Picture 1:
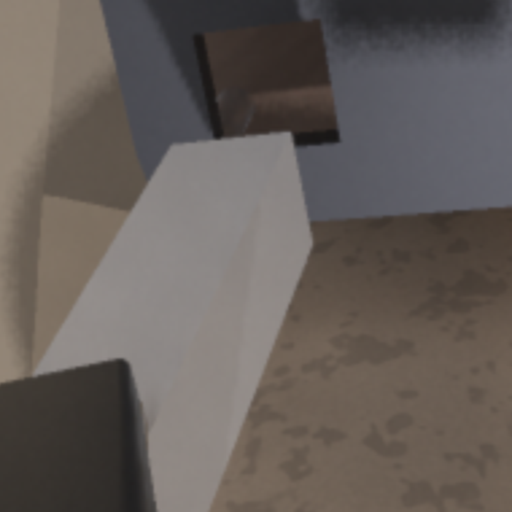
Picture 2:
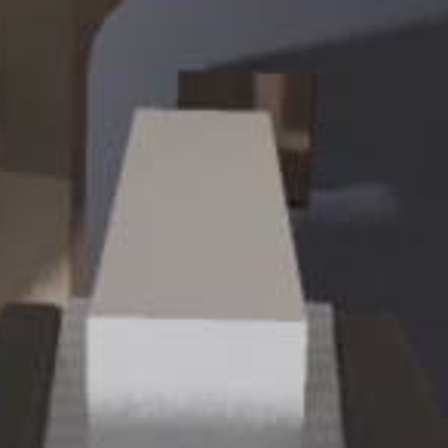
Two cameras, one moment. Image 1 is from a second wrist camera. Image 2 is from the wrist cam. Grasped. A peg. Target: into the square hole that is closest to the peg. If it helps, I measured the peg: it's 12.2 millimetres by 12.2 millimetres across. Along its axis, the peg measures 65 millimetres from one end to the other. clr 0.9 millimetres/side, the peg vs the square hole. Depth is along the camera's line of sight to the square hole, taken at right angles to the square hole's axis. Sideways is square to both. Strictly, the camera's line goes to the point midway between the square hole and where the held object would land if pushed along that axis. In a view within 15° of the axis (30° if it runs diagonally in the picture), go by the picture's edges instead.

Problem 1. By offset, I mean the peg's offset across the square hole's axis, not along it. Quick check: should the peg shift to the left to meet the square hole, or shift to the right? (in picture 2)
It should shift to the right.
